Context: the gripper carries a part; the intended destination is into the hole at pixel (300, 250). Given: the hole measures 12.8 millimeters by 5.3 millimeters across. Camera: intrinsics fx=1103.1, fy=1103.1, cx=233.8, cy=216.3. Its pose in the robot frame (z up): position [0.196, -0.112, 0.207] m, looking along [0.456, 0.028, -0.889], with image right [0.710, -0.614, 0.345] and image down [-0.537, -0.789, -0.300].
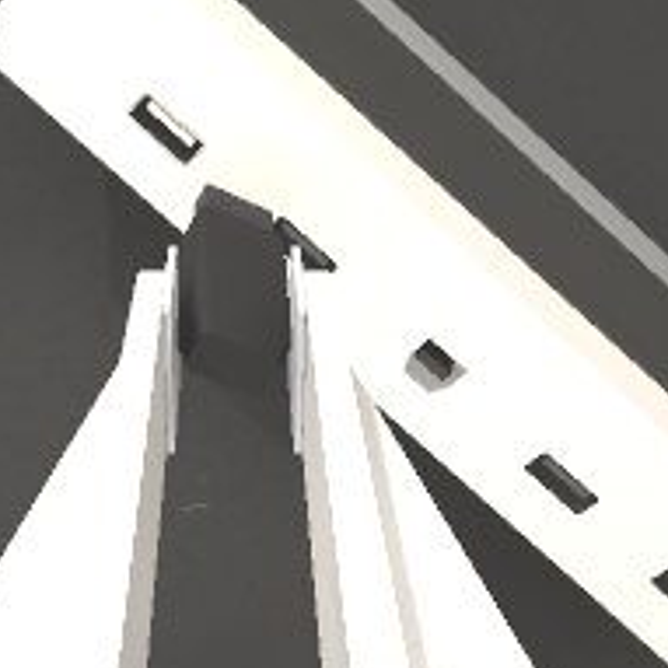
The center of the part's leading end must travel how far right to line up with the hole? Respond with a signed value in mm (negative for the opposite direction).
+10.6
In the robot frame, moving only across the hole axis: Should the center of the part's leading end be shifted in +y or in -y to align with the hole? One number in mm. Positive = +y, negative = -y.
-12.7
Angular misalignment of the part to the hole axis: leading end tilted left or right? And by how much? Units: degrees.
Left, 16°
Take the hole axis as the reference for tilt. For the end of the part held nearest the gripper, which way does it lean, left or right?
right
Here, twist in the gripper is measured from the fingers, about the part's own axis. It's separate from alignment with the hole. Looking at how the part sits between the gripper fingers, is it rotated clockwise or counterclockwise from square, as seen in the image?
Clockwise
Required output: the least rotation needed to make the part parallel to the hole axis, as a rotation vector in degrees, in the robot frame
[-5, -11, -11]
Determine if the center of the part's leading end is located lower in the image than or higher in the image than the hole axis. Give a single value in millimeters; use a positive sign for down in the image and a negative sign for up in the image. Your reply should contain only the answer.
-7.6
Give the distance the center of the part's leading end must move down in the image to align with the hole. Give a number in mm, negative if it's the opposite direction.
+7.6
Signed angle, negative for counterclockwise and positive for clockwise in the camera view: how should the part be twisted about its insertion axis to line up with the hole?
13°
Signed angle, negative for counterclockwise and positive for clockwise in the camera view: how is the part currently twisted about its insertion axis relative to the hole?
-13°
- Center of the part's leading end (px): (233, 207)
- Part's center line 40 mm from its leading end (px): (233, 337)
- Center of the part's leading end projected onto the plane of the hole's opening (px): (238, 200)
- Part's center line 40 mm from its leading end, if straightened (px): (148, 326)
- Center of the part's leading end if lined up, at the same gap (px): (296, 257)
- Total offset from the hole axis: 13.1 mm
